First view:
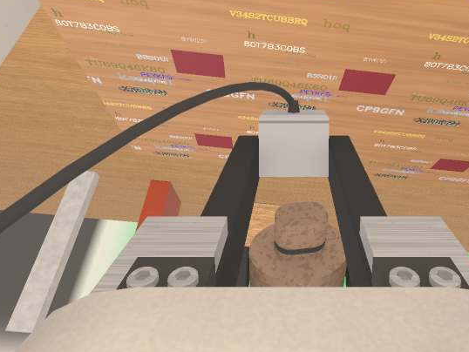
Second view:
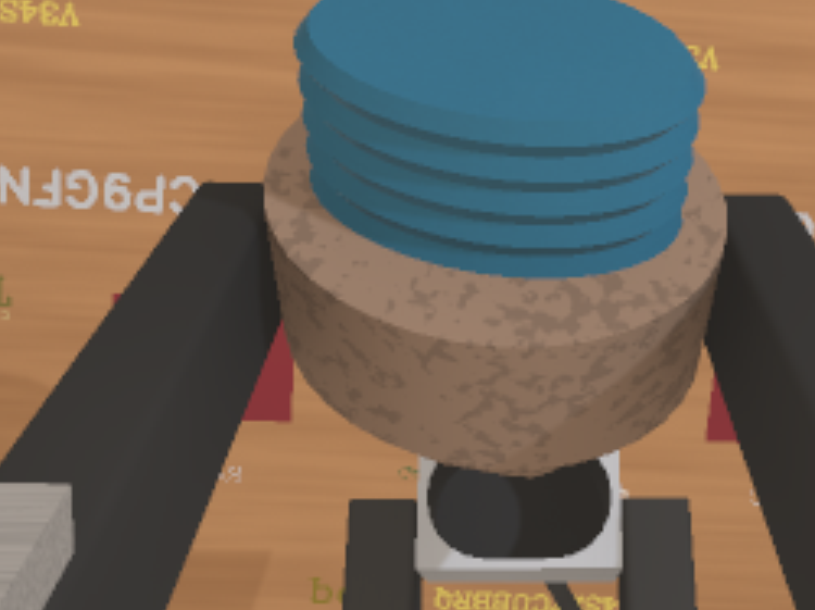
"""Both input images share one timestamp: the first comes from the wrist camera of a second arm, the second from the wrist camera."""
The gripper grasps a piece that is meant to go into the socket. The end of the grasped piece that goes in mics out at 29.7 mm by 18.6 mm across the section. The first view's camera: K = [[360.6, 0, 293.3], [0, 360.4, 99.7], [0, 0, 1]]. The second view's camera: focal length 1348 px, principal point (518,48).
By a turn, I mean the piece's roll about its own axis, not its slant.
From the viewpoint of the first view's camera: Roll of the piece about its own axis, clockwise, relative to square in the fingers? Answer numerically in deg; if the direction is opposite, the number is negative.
-9.9

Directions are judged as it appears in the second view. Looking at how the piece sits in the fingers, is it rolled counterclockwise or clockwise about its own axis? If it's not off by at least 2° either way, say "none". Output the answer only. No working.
Clockwise

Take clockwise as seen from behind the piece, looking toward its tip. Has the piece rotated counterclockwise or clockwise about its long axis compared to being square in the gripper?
Clockwise

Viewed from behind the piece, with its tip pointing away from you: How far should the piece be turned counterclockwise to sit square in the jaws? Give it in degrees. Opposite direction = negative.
9.9
